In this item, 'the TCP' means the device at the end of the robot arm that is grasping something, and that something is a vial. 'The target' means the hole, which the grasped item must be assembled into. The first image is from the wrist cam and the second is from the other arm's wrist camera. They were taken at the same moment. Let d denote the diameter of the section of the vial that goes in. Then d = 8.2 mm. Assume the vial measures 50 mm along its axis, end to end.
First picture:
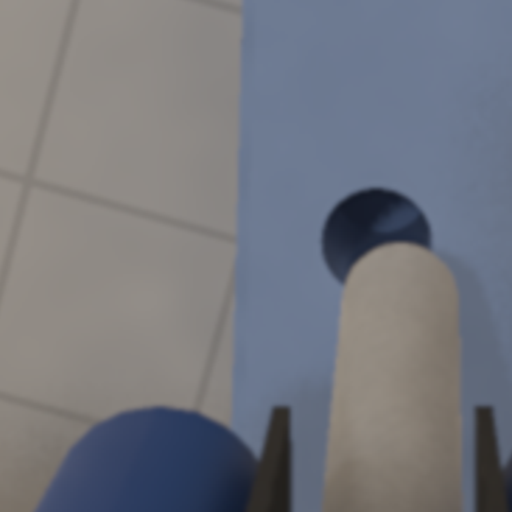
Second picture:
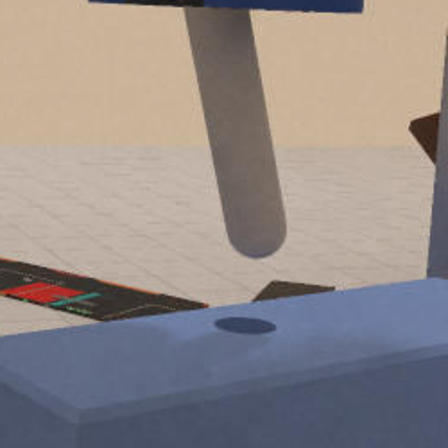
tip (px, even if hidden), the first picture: (401, 271)
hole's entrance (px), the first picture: (376, 242)
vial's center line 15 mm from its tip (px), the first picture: (396, 396)
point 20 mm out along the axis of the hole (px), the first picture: (370, 314)
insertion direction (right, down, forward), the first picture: [0.01, -0.14, 0.99]
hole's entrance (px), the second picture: (245, 325)
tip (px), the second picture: (261, 255)
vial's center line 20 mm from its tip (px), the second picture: (235, 116)
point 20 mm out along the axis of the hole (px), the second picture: (254, 182)
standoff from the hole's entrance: 10 mm
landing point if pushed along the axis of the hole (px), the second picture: (257, 328)
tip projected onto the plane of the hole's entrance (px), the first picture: (402, 238)

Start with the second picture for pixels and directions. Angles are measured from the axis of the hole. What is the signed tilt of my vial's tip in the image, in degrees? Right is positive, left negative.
13°

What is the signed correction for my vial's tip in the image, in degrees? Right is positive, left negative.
-13°

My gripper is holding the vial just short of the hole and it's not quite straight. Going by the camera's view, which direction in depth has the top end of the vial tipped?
Toward the camera

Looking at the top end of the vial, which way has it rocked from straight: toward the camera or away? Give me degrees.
Toward the camera, 11°

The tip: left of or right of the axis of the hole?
right

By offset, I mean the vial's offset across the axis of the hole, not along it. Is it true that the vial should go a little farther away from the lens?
Yes

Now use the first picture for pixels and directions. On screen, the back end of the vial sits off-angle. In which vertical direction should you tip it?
Up

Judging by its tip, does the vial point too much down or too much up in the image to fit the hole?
up
